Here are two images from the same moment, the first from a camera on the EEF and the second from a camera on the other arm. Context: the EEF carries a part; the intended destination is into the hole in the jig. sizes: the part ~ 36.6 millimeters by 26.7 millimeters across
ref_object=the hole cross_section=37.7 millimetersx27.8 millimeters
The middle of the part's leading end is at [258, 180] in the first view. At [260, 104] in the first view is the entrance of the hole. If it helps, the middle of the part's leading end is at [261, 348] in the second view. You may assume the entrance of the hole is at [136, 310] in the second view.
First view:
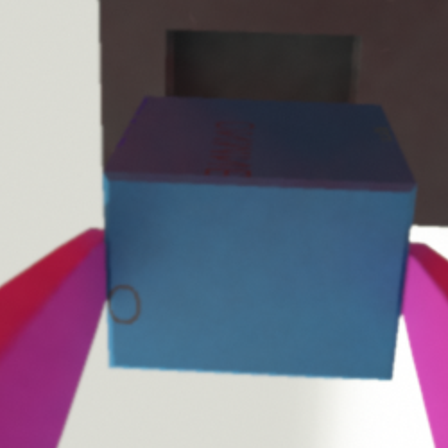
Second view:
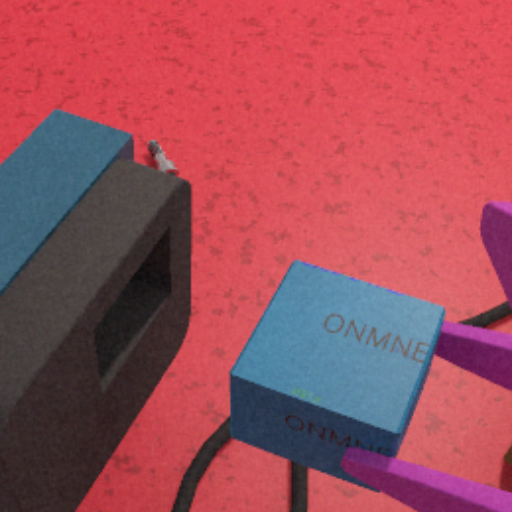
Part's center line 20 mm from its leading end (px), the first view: [256, 226]
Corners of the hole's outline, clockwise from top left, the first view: [165, 29], [362, 35], [351, 176], [164, 169]
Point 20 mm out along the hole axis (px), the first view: [259, 125]
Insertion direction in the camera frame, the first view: [0.05, -0.34, 0.94]
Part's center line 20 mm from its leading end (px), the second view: [340, 375]
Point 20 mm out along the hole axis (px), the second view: [206, 339]
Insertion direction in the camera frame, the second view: [-0.89, -0.33, 0.32]
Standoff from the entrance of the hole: 34 mm
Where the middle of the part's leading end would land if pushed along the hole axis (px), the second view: [134, 296]
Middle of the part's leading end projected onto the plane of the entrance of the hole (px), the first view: [260, 133]
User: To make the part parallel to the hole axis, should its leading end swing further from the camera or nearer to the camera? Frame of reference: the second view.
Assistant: Nearer
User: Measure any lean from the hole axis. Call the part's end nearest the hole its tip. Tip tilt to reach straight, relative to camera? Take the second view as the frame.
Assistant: 3° toward the camera.
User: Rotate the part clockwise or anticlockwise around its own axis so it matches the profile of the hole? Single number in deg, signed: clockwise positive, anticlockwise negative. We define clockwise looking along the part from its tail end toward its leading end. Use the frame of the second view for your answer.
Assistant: 0
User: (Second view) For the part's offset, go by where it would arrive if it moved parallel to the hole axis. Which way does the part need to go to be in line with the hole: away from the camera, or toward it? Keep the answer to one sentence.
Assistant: It needs to go away from the camera.
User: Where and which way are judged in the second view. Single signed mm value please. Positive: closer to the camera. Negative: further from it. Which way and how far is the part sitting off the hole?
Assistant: 5
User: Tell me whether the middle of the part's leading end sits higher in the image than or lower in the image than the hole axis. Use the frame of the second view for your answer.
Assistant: Higher
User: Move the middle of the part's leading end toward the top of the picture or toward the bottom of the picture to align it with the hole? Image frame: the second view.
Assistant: Down
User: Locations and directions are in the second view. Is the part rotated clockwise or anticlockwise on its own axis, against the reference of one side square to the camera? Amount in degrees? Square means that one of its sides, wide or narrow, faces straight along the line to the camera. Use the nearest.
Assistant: Clockwise, 35°
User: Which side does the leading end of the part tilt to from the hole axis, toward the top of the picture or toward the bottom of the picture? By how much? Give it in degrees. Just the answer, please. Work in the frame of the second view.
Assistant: Down, 2°
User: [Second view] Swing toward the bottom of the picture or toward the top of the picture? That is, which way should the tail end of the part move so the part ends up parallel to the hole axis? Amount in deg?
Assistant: Down, 2°
